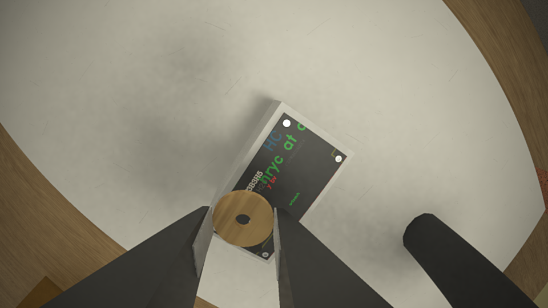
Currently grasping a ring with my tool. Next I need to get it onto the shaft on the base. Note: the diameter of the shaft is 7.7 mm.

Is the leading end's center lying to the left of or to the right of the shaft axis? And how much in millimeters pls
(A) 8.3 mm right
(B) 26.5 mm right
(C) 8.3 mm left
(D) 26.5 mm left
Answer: C

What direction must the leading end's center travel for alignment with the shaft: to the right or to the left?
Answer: right

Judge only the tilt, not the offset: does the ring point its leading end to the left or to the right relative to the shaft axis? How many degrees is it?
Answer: 0°

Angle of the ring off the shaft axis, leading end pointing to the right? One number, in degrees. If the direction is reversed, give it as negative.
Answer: 0

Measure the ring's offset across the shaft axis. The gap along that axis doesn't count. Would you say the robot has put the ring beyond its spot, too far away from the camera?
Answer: No
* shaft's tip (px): (255, 247)
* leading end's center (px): (243, 217)
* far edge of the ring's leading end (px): (242, 242)
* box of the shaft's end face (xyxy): [249, 242, 262, 252]
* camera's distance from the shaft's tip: 15.5 cm
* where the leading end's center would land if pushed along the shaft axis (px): (243, 214)
